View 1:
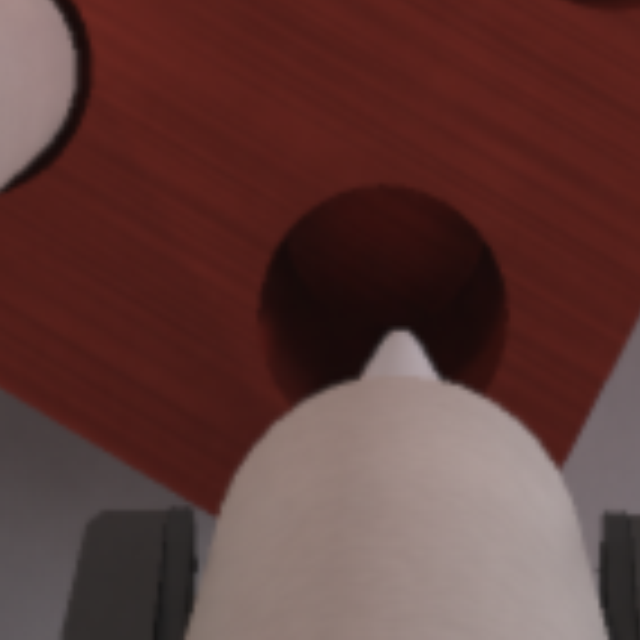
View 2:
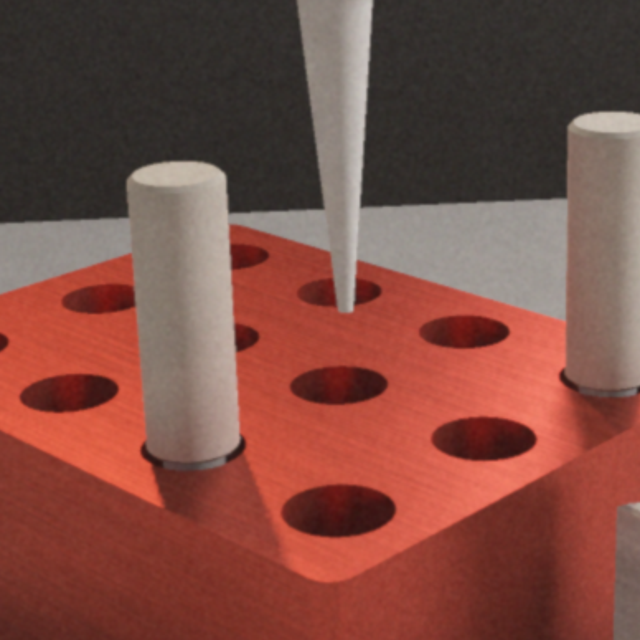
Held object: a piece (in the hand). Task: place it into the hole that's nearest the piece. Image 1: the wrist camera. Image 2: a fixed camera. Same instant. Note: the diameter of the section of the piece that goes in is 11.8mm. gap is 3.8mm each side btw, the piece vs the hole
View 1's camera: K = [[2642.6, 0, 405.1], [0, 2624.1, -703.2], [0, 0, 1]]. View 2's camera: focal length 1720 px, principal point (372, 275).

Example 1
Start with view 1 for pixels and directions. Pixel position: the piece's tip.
(400, 349)

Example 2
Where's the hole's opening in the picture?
(383, 315)

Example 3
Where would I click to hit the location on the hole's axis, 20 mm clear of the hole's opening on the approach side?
(381, 364)

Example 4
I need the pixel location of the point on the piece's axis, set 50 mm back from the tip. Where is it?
(398, 550)

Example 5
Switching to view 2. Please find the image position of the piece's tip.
(345, 310)

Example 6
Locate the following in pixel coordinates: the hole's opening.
(338, 510)

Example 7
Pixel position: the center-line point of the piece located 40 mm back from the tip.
(337, 68)

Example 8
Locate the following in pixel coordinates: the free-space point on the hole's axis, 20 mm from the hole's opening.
(334, 400)

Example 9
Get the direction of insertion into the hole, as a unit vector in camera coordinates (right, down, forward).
[0.02, 0.94, 0.34]

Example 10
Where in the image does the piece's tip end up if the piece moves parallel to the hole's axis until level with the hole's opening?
(351, 501)

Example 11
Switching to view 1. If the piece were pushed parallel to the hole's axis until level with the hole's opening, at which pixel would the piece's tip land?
(399, 266)

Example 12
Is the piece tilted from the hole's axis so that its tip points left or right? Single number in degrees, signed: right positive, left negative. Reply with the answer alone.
0.2

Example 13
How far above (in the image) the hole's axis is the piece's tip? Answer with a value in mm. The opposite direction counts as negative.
4

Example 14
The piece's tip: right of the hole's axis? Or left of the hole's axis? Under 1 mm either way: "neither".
Right

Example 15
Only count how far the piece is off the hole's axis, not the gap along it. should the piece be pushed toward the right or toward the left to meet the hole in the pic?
toward the left
